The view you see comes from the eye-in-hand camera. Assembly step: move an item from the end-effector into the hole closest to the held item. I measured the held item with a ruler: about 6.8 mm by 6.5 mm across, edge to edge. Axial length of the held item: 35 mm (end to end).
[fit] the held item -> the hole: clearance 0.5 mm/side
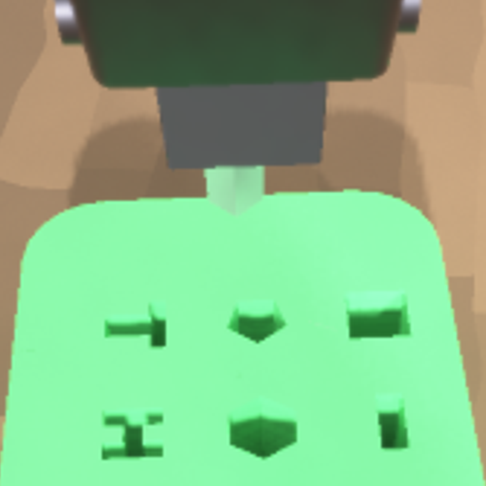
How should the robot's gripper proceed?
Tilt the item's tail end 14° further from the camera, pivoting on its lower end. Shift the item 2.0 mm to the right and 5.2 mm nearer to the camera. Then slide it straight in.
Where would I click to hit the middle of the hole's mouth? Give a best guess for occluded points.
x=256, y=319
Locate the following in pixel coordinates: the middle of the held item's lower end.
x=235, y=194
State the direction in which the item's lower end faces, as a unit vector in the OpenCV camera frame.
[0.00, 0.34, 0.94]
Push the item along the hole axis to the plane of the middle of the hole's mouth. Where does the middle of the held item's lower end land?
x=240, y=290
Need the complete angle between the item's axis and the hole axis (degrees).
14
